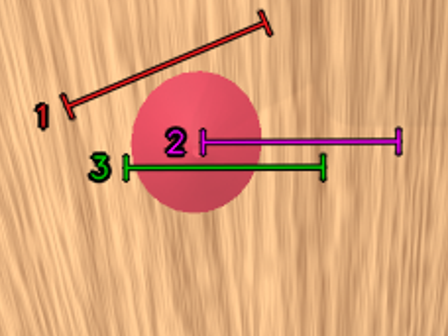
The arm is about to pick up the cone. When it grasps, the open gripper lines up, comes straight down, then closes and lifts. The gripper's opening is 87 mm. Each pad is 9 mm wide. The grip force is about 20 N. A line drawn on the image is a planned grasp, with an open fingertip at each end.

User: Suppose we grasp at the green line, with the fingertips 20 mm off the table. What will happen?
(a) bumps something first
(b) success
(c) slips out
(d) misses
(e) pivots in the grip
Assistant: c
